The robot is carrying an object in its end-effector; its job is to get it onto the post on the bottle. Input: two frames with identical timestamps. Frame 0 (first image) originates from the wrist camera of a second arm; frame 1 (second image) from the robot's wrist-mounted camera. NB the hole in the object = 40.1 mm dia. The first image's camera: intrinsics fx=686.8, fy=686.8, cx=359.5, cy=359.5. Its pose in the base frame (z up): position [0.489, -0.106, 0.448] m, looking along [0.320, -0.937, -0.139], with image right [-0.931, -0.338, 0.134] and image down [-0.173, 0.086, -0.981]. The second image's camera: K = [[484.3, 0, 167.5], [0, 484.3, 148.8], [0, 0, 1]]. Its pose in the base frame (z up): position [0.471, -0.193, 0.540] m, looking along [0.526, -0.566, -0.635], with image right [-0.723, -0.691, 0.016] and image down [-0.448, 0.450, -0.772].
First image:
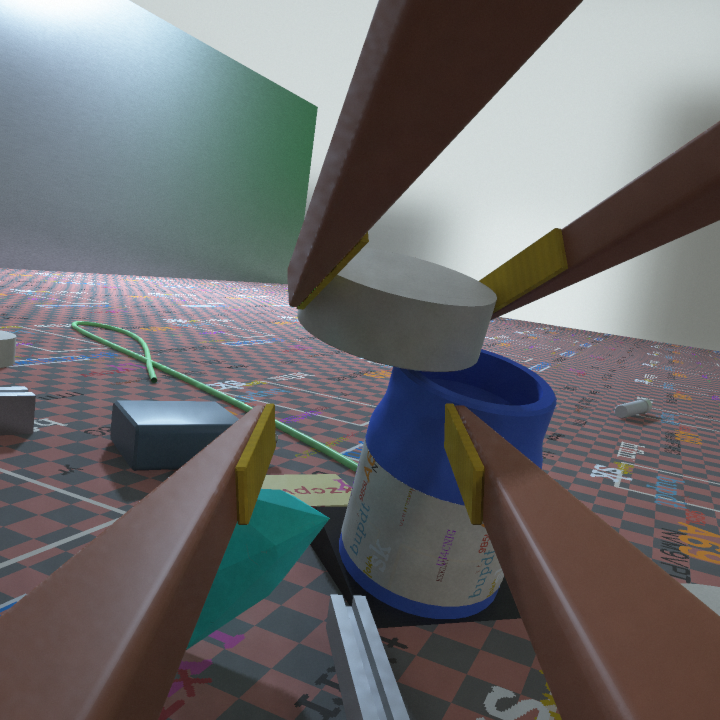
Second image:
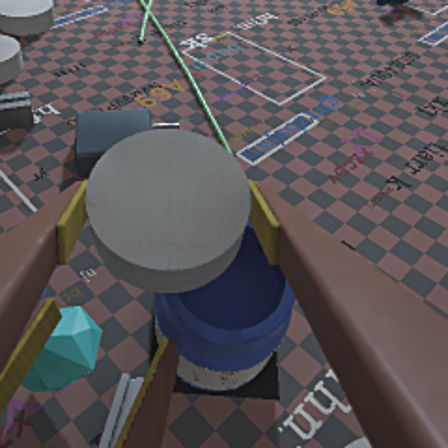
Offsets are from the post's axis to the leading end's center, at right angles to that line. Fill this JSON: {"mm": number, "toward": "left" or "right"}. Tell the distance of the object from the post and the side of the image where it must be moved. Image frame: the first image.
{"mm": 22.7, "toward": "right"}
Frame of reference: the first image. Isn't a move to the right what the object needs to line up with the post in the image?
Yes
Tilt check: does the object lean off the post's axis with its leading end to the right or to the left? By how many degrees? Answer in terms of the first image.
0 deg
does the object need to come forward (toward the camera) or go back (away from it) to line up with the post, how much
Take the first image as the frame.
forward, 3.5 mm
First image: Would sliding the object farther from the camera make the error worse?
Yes
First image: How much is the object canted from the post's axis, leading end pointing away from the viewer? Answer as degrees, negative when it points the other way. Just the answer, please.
-2
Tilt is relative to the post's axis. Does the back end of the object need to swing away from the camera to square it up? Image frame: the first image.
No
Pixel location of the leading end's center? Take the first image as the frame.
(388, 333)
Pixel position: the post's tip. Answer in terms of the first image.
(476, 373)
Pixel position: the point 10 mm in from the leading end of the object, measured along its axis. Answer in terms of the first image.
(398, 294)
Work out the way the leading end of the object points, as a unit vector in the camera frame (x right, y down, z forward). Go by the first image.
[-0.22, 0.91, 0.34]
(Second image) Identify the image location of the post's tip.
(228, 272)
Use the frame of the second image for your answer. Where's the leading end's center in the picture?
(167, 219)
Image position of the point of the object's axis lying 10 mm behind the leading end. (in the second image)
(168, 202)
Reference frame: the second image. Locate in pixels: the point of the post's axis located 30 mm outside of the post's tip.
(242, 222)
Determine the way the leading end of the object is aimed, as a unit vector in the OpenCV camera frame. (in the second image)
[-0.02, 0.61, 0.79]
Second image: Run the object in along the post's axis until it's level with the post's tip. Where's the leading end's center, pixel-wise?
(167, 223)
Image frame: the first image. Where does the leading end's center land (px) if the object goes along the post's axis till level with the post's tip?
(385, 342)
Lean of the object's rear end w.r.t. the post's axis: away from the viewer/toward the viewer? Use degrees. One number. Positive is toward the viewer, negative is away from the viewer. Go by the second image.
-2
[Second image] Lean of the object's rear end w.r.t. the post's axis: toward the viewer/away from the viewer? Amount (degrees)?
2 deg away
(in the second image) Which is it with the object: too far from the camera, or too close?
Too far from the camera, 12.6 mm.
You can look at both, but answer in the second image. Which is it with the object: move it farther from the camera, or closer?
Move it closer to the camera, 12.6 mm.
